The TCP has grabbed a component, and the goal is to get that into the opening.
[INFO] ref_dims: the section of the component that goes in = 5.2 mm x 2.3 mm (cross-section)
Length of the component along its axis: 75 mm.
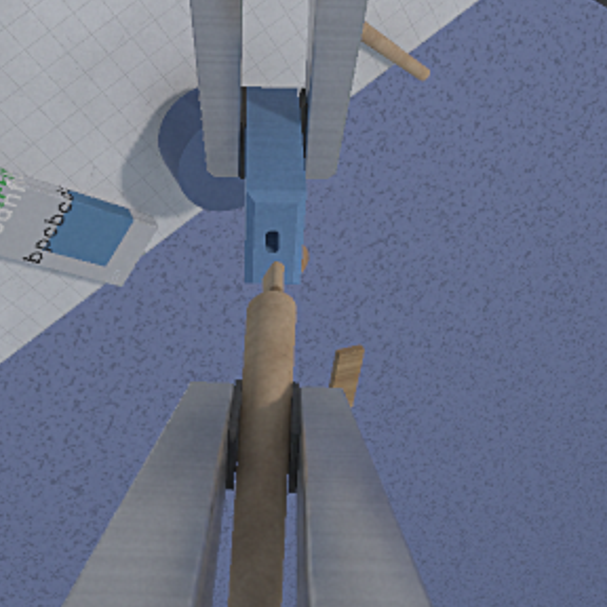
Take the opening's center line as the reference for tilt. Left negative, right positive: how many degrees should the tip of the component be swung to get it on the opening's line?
-3.5°

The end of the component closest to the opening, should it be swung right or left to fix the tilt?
It should be swung left.

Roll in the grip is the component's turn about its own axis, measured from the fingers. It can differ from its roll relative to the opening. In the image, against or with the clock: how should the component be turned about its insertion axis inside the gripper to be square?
against the clock

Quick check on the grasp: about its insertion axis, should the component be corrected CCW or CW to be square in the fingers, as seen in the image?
CCW

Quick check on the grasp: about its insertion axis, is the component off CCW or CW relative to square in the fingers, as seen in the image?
CW

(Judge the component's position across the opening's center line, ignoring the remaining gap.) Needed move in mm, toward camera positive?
-2.0 mm

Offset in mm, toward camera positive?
2.0 mm

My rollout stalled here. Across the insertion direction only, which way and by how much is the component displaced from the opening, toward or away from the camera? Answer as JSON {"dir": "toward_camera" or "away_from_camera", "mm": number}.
{"dir": "toward_camera", "mm": 2.0}

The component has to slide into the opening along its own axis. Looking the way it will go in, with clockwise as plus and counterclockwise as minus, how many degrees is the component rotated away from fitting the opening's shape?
+24.4°

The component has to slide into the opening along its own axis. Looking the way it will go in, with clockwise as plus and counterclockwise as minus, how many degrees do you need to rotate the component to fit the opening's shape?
-24.4°

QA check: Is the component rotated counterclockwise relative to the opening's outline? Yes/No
No
